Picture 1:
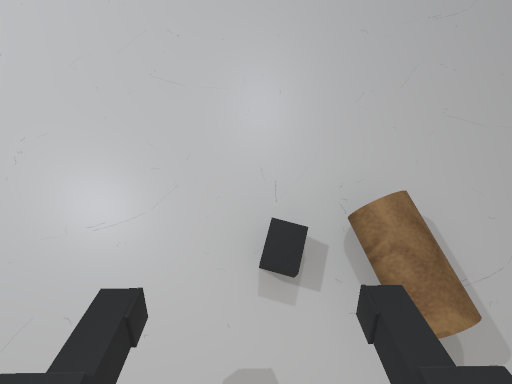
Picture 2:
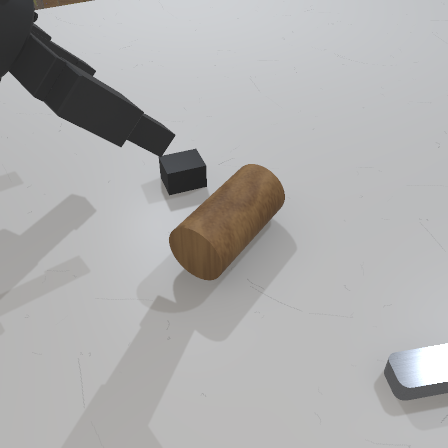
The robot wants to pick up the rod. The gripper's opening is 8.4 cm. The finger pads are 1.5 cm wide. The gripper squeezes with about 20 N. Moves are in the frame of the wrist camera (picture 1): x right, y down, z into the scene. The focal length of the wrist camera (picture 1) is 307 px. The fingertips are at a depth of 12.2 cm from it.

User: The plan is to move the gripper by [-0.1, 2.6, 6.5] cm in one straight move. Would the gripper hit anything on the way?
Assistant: Yes
